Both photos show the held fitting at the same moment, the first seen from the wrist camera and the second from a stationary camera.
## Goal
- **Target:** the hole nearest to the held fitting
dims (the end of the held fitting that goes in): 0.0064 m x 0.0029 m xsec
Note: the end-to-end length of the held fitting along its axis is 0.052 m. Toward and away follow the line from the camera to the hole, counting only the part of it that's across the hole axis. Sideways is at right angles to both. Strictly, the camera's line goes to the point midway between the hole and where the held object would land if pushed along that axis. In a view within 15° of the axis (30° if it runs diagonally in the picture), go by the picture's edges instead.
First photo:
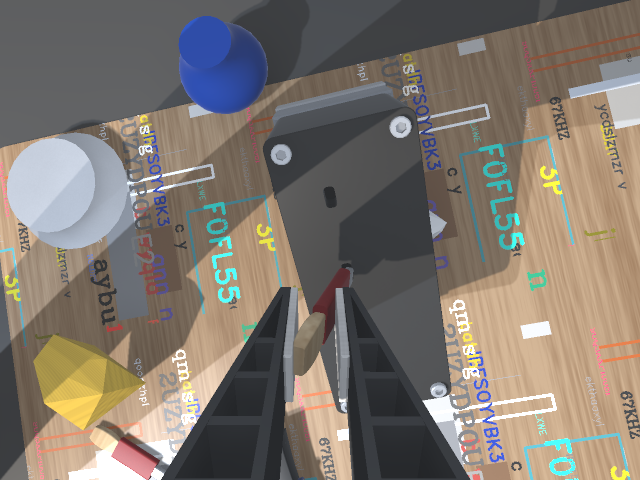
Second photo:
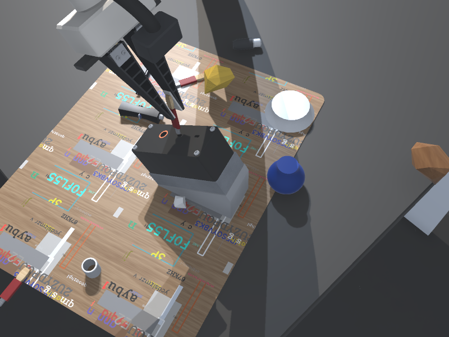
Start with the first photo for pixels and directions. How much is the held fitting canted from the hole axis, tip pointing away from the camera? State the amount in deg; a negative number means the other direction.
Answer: +8

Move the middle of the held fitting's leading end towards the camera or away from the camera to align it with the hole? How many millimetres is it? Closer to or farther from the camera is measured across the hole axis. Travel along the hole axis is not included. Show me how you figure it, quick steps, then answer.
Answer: The first photo: tip at [348, 275], hole at [347, 272]
The second photo: tip at [178, 133], hole at [179, 135]
Let g be the gap along the axis, d the offset away from the first photo's camera, and s the offset to the right in the first photo
s ≈ 0.4 mm
In the first photo it looks 1.1 mm out along the axis: 0.49 g + 0.87 d = 1.1
In the second photo it looks 2.7 mm out along the axis: 0.85 g + 0.47 d - 0.25 s = 2.7
Solving: g = 3.8 mm, d = -0.9 mm
Answer: 0.9 mm away

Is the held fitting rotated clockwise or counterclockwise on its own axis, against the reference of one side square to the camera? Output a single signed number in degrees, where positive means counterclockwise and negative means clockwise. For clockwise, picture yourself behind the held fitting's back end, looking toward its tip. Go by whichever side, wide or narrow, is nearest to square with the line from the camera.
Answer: +23

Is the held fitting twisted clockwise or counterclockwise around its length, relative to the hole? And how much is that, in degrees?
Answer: 16° clockwise

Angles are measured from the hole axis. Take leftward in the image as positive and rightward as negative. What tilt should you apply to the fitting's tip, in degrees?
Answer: 17°

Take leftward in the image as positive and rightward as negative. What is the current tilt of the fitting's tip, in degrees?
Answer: -17°
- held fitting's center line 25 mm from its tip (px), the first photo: [328, 308]
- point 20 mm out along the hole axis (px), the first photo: [351, 303]
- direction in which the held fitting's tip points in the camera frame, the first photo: [0.30, -0.31, 0.90]
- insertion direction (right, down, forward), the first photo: [-0.01, -0.41, 0.91]
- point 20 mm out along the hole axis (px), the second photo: [171, 123]
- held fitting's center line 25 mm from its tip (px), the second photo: [173, 115]
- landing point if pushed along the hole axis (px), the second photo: [179, 135]
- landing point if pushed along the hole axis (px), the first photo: [348, 270]
